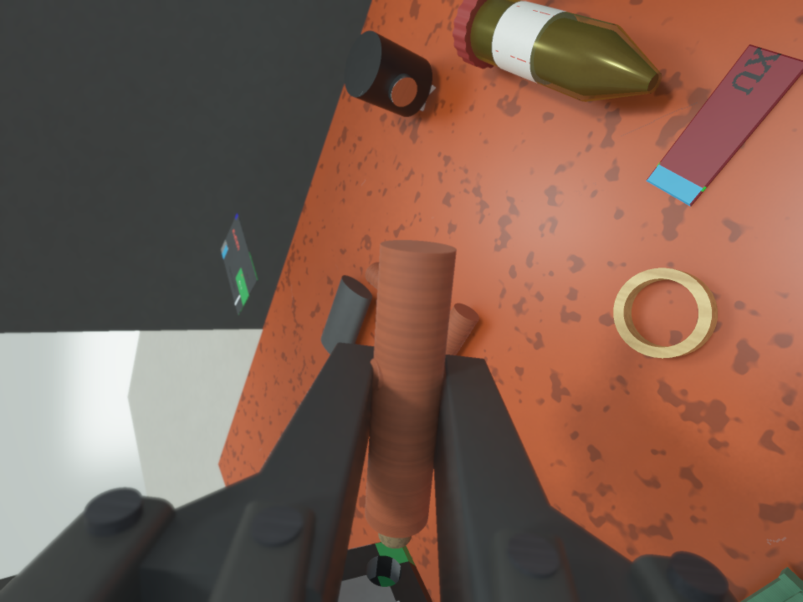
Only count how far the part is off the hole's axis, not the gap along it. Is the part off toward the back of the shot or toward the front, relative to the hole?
Toward the back

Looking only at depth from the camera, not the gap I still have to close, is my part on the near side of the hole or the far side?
It's on the far side.

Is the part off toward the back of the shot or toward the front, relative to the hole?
Toward the back

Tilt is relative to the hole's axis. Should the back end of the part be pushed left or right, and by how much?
Right, 2.0°

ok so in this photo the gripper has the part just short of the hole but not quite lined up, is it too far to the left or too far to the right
too far to the right
